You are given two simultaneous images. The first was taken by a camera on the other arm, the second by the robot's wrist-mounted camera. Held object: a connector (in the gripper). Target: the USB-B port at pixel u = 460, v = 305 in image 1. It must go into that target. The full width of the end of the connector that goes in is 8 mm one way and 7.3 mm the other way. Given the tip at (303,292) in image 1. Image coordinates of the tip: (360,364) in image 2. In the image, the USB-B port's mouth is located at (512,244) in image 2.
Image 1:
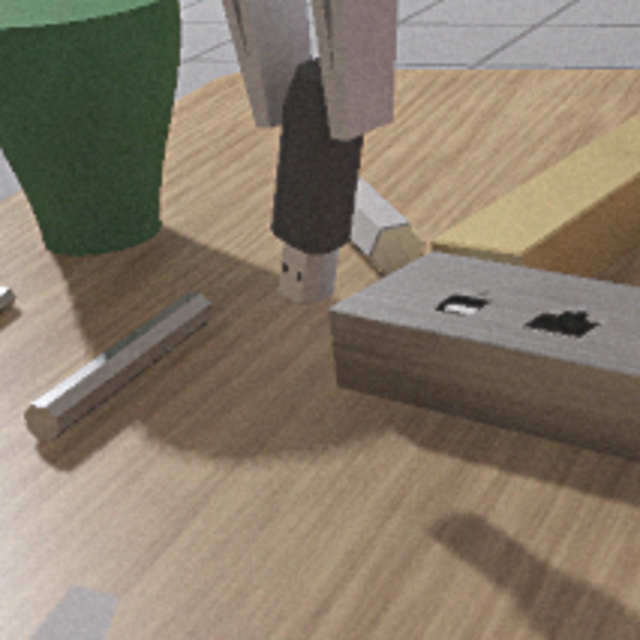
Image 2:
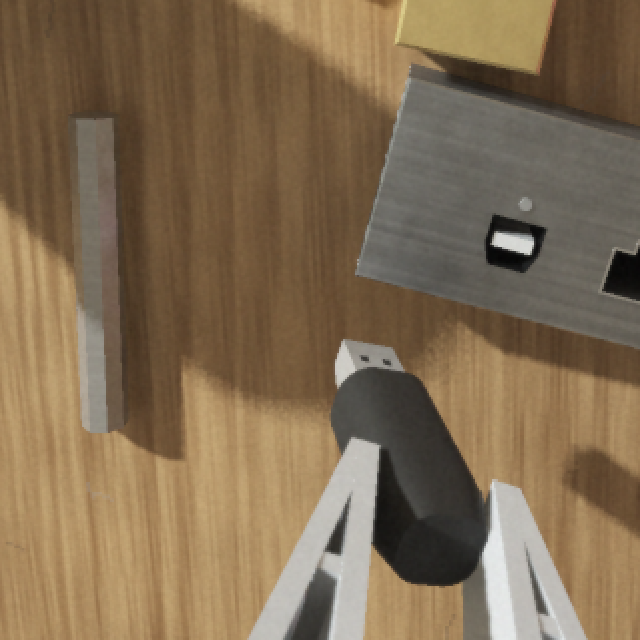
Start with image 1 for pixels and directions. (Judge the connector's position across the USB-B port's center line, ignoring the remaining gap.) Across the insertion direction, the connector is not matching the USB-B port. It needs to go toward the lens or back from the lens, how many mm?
Back from the lens, 5.0 mm.

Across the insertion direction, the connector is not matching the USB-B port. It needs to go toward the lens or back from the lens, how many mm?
Back from the lens, 5.0 mm.

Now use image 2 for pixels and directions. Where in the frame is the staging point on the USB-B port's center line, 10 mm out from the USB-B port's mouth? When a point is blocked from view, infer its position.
(517,265)

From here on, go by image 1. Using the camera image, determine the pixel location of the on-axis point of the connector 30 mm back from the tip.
(321,143)

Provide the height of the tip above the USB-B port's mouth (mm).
7.7 mm

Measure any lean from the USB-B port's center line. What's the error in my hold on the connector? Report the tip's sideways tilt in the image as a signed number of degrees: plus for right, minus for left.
-12°

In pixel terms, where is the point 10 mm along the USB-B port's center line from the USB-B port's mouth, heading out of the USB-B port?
(456,253)

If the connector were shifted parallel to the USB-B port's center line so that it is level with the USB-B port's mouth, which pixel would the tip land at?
(308,332)

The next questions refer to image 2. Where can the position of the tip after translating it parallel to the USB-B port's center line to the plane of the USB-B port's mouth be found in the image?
(364,343)

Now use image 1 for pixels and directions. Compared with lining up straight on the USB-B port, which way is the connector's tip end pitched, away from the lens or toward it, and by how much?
Away from the lens, 11°

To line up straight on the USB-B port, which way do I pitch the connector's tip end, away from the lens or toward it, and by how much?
Toward the lens, 11°
